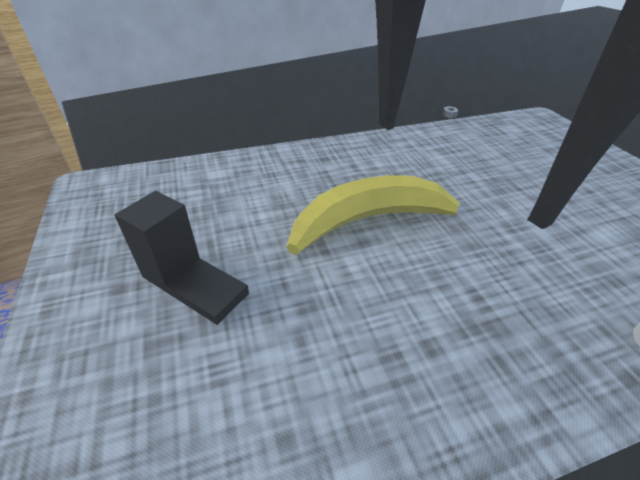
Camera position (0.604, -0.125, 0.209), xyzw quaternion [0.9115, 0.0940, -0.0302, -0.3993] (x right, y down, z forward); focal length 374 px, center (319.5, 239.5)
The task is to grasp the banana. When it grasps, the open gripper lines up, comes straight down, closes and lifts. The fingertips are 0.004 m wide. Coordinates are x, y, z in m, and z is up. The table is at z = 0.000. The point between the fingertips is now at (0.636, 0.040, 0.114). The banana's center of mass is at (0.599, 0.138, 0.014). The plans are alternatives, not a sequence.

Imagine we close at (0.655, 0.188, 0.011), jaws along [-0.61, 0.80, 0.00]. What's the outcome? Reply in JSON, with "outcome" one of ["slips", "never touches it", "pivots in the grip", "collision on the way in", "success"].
{"outcome": "slips"}

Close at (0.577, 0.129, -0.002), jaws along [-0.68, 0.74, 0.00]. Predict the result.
A finger hits the table on the way in.

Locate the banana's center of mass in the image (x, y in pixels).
(369, 203)
